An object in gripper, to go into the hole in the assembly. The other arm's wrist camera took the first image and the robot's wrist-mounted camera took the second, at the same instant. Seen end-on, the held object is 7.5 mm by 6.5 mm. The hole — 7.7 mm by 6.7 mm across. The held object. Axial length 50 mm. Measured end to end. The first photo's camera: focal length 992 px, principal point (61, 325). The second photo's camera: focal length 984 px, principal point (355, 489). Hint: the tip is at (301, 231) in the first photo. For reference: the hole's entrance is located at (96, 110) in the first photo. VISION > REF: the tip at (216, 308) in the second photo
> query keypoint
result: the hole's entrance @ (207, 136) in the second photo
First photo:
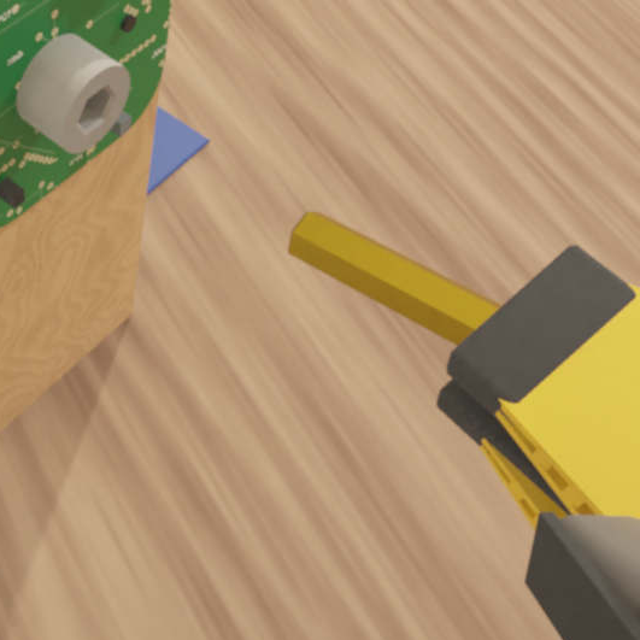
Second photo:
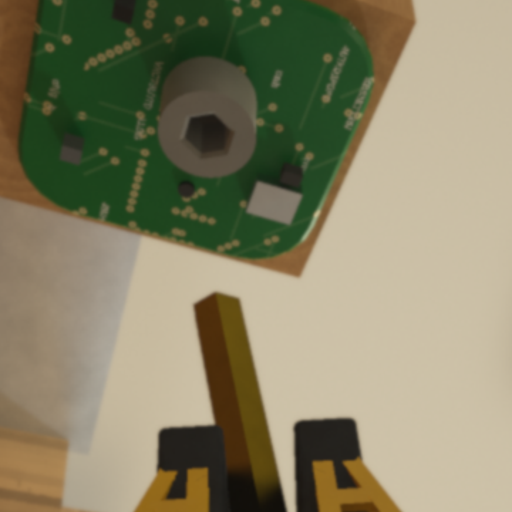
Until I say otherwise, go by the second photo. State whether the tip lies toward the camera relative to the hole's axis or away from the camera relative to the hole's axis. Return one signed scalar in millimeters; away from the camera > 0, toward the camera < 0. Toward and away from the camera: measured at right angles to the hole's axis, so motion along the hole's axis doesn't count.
2
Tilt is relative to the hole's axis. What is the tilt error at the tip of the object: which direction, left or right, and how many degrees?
Left, 10°
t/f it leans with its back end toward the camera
false
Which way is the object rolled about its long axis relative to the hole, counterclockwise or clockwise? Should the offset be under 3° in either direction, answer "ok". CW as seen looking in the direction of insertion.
Counterclockwise
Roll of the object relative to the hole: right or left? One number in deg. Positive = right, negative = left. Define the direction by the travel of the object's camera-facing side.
-20
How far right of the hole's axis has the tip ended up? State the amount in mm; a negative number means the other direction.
3
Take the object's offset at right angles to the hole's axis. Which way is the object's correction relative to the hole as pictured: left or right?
Left
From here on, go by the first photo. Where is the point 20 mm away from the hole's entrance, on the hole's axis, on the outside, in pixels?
(193, 178)
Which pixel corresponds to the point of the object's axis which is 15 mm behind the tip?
(395, 280)
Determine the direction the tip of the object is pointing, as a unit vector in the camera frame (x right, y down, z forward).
[-0.70, -0.49, 0.52]
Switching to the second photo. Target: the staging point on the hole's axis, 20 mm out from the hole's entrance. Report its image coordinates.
(202, 213)
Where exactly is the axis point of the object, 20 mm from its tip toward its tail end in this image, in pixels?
(239, 419)
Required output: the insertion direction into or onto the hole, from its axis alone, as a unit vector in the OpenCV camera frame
[-0.05, -0.80, 0.60]
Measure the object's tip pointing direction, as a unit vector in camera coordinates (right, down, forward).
[-0.22, -0.81, 0.54]
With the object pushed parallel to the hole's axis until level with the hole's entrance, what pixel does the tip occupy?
(224, 146)
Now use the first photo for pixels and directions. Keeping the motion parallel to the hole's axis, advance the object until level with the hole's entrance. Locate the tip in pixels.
(101, 93)
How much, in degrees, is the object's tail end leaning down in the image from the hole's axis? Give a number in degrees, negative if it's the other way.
-6
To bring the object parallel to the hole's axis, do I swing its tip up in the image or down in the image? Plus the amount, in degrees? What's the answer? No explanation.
6° up
